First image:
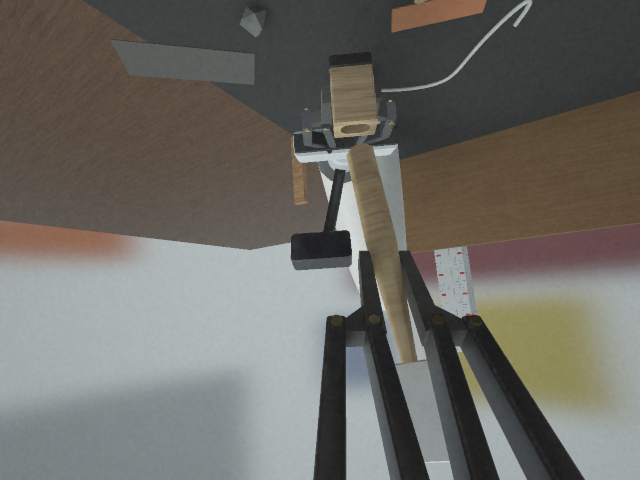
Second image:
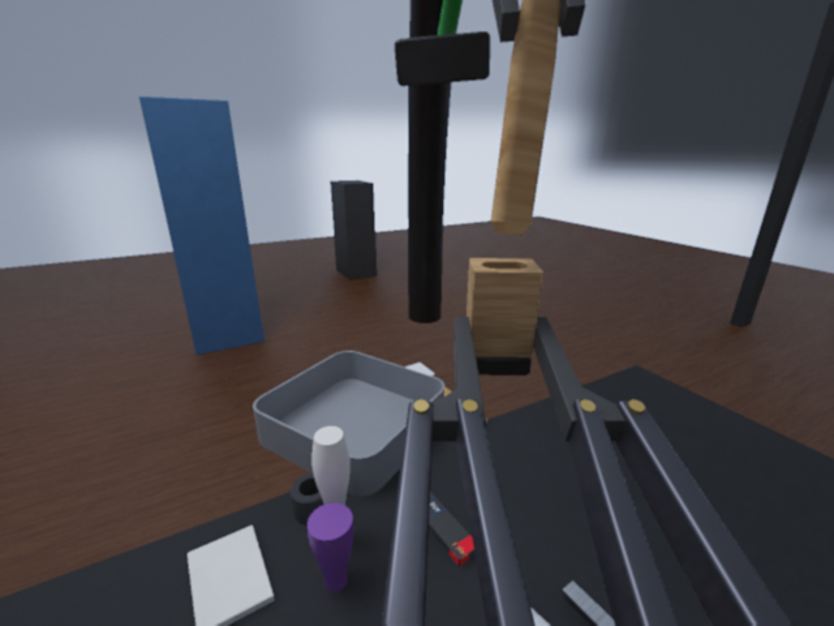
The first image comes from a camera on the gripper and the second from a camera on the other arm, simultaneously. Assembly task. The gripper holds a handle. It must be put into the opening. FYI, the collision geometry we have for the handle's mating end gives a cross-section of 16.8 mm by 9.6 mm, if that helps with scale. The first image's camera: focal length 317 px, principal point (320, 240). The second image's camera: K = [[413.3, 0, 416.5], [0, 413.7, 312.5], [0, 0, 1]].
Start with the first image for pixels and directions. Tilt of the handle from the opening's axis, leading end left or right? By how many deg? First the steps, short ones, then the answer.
Leading end at (358, 147)
50 mm back along its center line: (375, 220)
If it were straight, that would be at (366, 227)
The difference has a component of 10.1 px right
At about 1.78 px/mm, that's 10.1 / 1.78 = 5.7 mm
Its rear end leans asin(5.7 / 50) = 7° that way, so its leading end points left
Answer: Left, 7°

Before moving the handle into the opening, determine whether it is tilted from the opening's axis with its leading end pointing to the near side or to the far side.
Far side

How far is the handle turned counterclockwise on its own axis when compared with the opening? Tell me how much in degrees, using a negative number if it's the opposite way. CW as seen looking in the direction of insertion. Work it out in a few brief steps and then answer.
Across its leading end, its midline runs from (350, 150) to (366, 144)
Matched to the opening, that would run from (350, 148) to (366, 145)
So it's rolled about 20° counterclockwise
Answer: +20

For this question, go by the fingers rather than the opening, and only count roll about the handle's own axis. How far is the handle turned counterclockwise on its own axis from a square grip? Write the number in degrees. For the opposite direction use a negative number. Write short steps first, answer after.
Across its leading end, its midline runs from (350, 150) to (366, 144)
Square in the fingers, that would run from (350, 148) to (366, 146)
So it's rolled about 24° counterclockwise
Answer: +24

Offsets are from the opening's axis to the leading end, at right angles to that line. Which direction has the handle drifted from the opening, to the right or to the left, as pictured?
It has drifted to the right.

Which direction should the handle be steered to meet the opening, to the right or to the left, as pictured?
It should be steered to the left.

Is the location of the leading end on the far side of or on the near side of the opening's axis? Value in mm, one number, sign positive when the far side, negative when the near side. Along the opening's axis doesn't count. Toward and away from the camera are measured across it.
-0.3
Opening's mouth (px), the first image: (355, 129)
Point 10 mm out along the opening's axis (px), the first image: (356, 144)
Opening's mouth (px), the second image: (504, 265)
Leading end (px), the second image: (509, 233)
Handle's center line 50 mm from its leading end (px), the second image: (528, 93)
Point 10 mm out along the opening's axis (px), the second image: (506, 240)
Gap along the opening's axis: 12.3 mm
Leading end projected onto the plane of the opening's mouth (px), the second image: (506, 264)
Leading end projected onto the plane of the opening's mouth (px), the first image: (356, 128)
